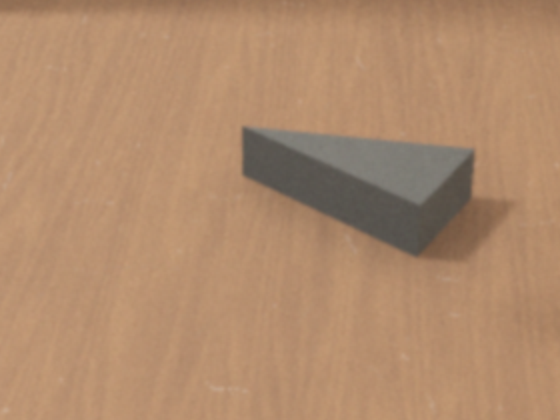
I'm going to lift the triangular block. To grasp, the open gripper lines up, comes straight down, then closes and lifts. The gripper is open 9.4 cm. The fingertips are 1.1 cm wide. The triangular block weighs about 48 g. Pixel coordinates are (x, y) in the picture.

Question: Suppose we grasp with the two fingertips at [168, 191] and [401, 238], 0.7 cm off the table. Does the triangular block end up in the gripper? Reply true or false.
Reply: false
